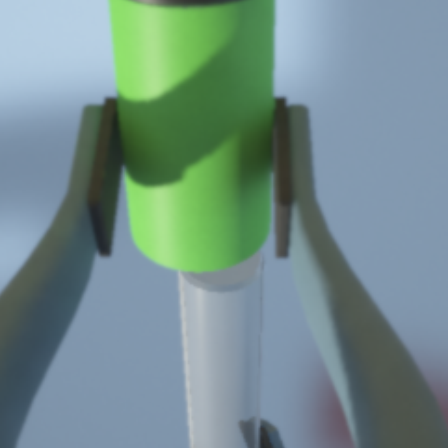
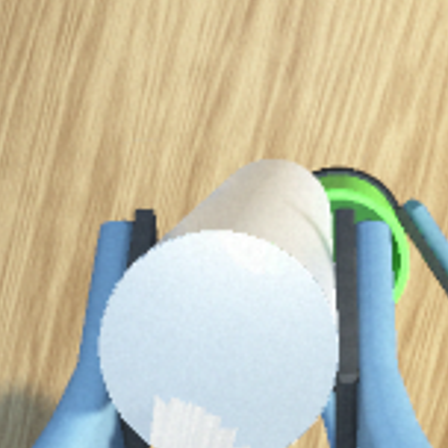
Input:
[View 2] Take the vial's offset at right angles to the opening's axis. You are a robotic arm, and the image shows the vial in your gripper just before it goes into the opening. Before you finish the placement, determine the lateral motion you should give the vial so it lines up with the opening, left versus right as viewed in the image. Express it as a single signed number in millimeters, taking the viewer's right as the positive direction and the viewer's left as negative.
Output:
+8.9 mm
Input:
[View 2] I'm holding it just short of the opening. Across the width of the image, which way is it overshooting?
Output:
To the left.
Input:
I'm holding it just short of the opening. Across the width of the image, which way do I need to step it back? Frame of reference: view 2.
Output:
To the right.
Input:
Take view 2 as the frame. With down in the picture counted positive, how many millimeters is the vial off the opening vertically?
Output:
-8.6 mm
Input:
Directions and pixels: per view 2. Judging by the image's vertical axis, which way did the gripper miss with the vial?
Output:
Up
